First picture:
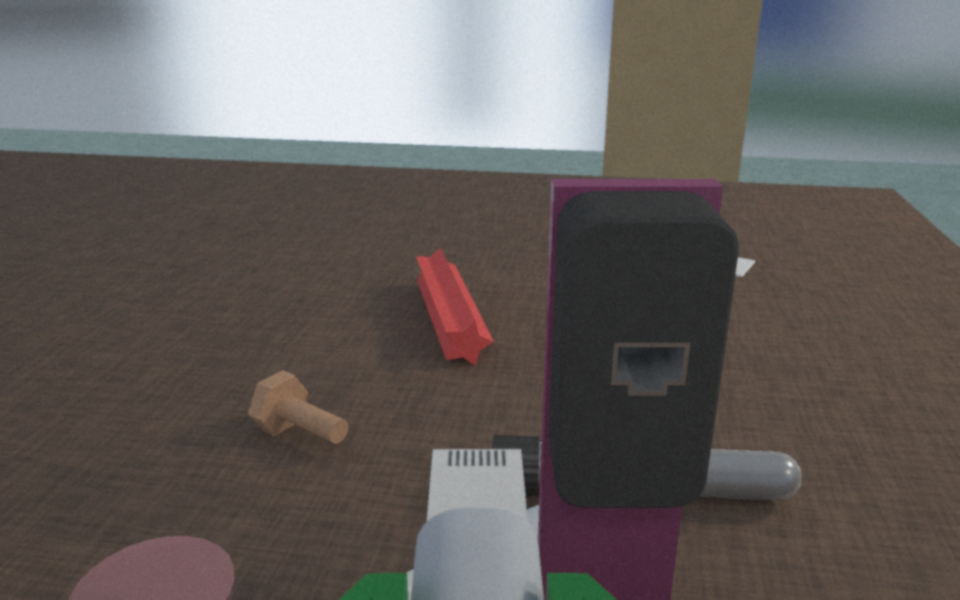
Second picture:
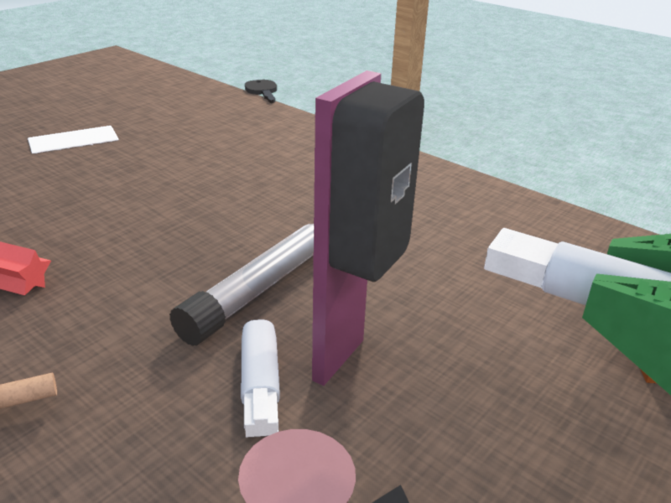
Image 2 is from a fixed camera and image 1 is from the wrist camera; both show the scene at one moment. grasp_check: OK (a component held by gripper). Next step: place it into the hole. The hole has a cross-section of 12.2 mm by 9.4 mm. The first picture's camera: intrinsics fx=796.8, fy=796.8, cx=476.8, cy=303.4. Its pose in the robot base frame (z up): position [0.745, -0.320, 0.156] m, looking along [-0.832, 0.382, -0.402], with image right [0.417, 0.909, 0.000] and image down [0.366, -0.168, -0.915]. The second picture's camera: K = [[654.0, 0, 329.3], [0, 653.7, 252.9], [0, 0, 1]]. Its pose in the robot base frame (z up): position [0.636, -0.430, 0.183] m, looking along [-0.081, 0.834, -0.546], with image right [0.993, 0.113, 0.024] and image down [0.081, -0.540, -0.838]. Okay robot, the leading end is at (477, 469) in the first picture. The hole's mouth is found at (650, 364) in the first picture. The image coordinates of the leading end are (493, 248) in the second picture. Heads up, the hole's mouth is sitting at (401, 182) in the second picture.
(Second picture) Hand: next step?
Shift the component 10.7 mm toward the top of the picture and 30.8 mm further from the camera. Then push it straight in.
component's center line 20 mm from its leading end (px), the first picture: (477, 576)
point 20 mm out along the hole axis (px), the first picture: (674, 422)
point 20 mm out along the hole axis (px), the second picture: (458, 198)
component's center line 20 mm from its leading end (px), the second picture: (571, 272)
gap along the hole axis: 41.5 mm
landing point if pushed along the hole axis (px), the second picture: (354, 205)
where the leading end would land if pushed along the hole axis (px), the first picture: (477, 334)
